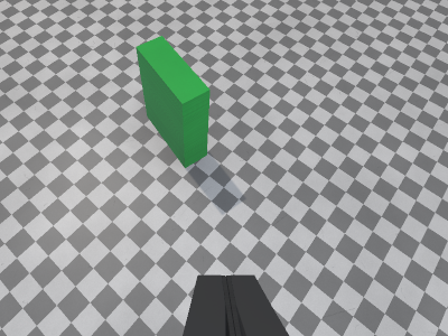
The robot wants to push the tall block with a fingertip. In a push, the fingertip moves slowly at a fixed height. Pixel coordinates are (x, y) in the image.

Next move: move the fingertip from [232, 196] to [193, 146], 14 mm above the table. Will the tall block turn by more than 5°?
No
